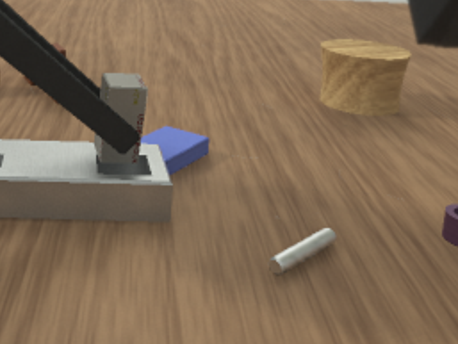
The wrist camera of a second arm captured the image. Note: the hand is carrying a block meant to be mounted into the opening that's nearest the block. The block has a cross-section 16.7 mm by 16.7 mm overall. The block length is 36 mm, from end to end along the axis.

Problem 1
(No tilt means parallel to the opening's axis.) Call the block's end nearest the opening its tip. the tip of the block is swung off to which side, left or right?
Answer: left

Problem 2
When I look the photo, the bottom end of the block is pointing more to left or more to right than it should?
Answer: left

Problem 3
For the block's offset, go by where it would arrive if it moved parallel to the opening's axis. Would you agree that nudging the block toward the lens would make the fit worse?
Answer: No

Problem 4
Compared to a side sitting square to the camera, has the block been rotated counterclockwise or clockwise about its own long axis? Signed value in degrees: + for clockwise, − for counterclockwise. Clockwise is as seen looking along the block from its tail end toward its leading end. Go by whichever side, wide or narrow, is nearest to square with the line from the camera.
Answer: -14.6

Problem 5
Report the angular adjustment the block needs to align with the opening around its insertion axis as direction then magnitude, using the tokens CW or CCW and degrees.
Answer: CW 8.1

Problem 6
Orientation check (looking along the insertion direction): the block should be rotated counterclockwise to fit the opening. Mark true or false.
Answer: False

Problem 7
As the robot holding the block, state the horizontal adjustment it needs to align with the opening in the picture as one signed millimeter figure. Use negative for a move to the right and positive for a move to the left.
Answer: -3.6 mm

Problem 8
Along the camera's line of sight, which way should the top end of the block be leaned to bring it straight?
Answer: Away from the camera
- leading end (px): [115, 154]
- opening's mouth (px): [122, 164]
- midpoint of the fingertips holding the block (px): [126, 134]
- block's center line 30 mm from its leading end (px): [123, 92]
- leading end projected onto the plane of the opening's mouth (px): [115, 157]
